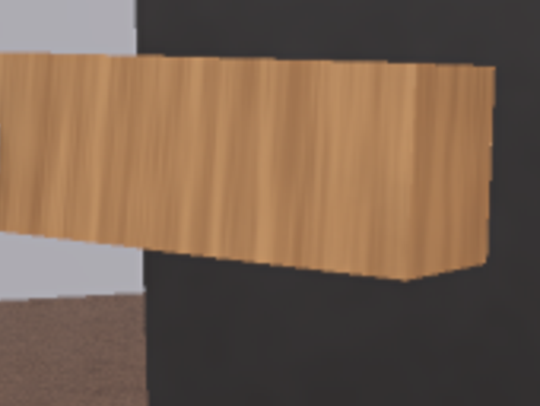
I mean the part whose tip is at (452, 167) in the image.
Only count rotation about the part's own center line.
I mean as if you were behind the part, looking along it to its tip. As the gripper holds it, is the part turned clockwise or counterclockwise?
counterclockwise
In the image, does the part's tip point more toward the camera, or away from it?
toward
